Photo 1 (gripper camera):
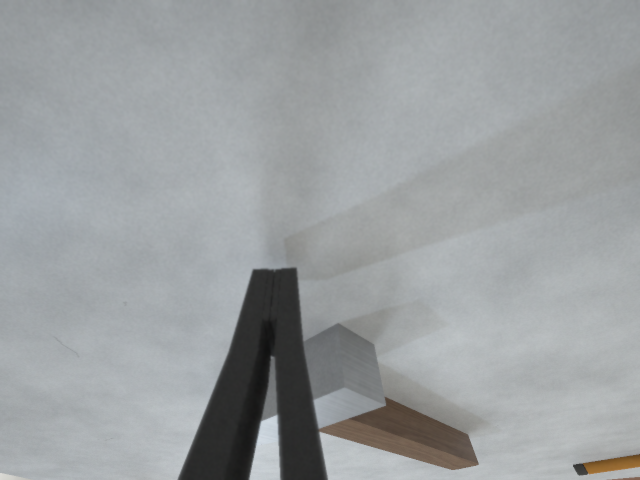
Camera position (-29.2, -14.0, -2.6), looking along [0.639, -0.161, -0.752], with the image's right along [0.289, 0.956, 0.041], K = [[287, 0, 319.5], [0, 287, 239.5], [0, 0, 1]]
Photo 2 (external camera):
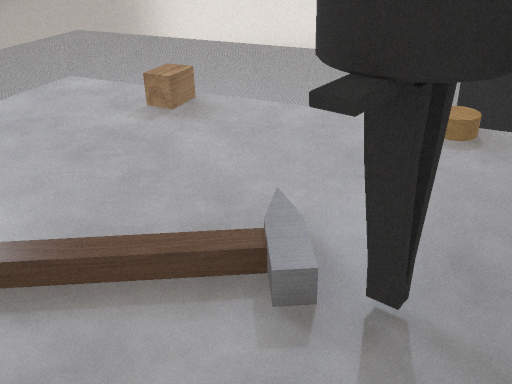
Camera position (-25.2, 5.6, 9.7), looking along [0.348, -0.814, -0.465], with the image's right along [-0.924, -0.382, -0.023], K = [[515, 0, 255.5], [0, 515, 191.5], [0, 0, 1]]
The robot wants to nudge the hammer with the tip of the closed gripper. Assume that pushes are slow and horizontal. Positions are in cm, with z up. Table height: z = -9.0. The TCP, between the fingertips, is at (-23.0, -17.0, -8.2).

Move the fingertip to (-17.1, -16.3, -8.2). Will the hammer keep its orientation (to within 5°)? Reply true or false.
false
